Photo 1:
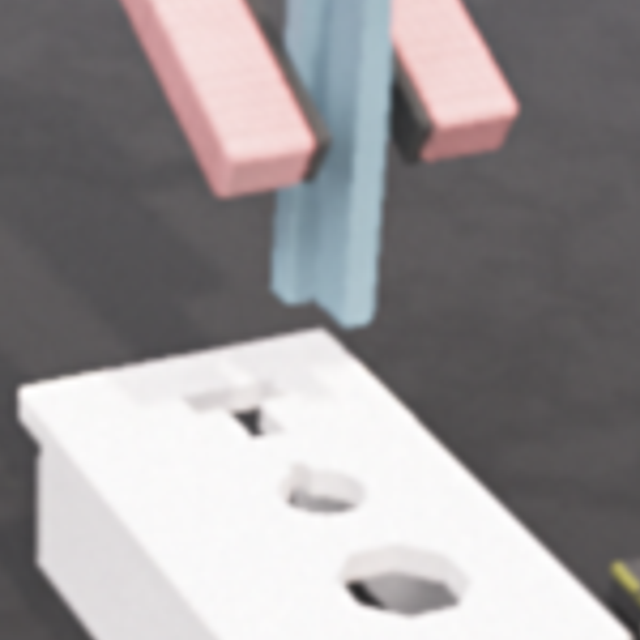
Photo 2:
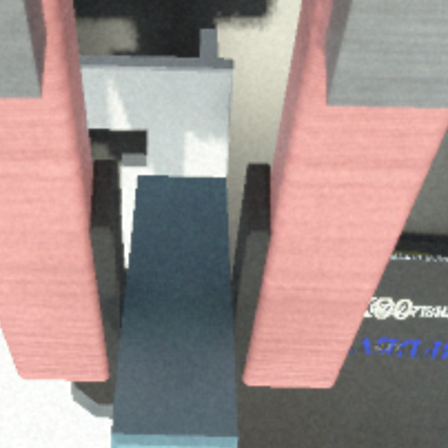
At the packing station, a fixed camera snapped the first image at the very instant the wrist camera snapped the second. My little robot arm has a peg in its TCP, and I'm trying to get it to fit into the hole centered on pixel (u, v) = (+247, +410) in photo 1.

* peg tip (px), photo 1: [335, 306]
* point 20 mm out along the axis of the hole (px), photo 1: [254, 288]
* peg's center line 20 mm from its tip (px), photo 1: [343, 182]
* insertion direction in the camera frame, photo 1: [-0.03, 0.89, 0.46]
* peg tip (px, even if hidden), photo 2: [180, 214]
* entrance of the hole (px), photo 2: [102, 174]
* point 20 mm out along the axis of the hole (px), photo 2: [93, 235]
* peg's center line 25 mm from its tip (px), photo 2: [178, 305]
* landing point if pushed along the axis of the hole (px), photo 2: [181, 172]
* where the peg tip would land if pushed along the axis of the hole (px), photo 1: [329, 391]
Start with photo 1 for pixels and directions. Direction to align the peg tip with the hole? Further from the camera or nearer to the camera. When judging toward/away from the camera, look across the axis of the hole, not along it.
nearer
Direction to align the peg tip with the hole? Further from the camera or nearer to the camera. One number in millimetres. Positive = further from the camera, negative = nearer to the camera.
-7.0
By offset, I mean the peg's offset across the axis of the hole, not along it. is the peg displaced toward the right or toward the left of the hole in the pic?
toward the right
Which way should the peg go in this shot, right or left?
It should go left.
